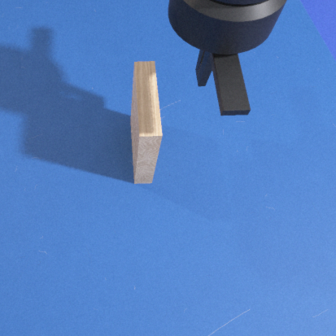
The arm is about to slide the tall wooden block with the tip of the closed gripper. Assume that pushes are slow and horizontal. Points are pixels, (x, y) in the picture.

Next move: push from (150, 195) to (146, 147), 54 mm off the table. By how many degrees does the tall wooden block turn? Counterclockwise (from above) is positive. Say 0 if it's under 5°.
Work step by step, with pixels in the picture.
In the picture, it goes mostly up.
The center of mass is at (143, 127). Projected to the push's height, it's at (144, 119).
The push's line passes through the center of mass.
Pushing up, through the center of mass, slides it with almost no turn.
Answer: 0
